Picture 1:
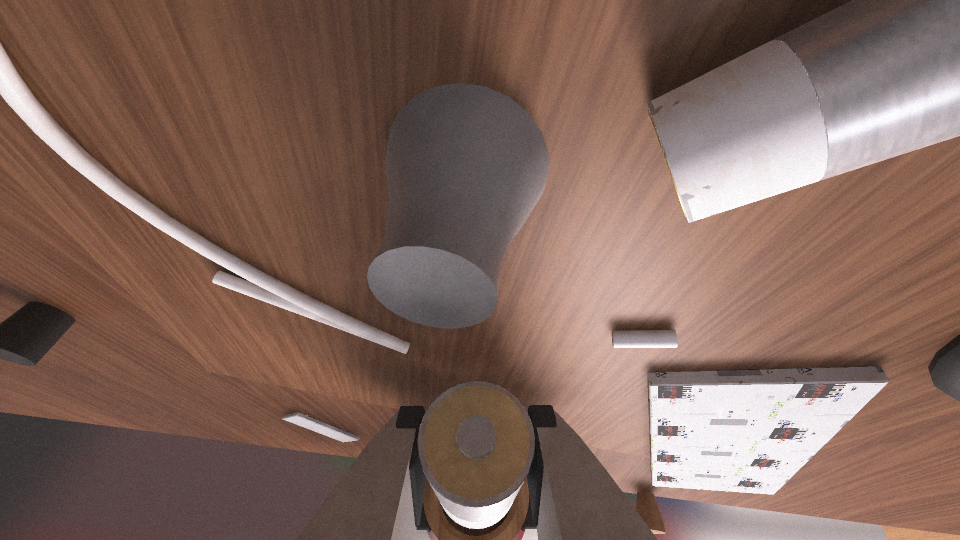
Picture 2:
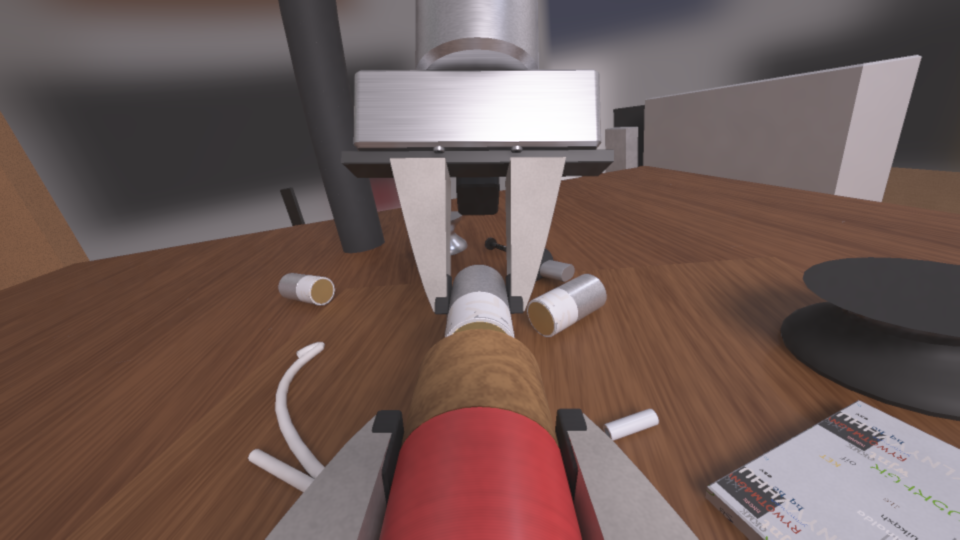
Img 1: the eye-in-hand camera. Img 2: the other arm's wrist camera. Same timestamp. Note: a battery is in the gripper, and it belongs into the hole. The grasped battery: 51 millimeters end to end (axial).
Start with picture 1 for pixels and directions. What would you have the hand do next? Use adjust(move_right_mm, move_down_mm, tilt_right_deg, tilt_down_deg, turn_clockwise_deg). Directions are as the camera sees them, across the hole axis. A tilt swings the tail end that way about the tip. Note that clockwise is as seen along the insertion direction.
adjust(-0.3, 0.0, 0, 0, 0)
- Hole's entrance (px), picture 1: (476, 489)
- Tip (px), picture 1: (476, 480)
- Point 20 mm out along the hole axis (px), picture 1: (476, 478)
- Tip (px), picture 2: (479, 349)
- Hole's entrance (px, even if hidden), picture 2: (479, 381)
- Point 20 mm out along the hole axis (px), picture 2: (478, 344)
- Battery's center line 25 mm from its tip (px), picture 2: (479, 314)
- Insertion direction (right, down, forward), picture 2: [0.01, 0.39, -0.92]
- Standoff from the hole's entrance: 16.8 mm
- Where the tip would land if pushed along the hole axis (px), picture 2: (480, 381)
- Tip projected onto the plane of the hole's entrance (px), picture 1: (476, 489)

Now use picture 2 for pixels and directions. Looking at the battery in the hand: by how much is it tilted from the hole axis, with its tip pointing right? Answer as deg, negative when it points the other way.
0
